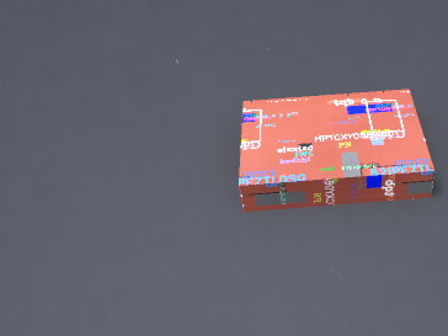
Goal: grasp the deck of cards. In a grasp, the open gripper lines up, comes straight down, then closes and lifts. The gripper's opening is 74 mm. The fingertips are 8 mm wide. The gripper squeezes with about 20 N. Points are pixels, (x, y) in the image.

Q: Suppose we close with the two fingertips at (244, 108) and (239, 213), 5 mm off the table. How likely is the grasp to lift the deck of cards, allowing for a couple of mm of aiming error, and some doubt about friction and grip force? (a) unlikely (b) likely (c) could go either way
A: c
